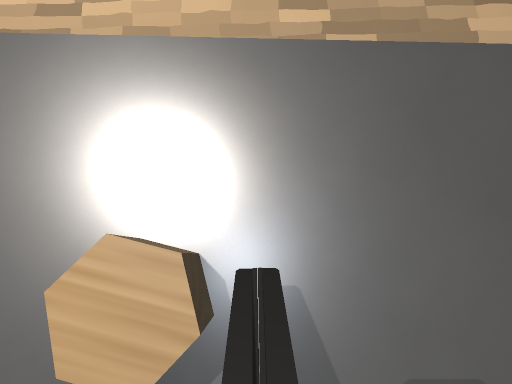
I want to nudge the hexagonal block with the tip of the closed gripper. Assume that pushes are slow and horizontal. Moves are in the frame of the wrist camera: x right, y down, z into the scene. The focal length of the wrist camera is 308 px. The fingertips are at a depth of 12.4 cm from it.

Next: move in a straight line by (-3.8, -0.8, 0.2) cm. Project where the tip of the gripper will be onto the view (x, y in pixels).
(164, 251)

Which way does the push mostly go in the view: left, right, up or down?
left

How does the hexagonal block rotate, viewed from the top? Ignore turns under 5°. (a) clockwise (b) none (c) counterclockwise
c

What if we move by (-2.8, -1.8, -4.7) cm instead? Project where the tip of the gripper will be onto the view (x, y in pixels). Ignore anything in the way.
(144, 248)

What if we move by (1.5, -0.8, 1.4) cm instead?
(291, 246)

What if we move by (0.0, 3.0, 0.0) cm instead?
(257, 348)
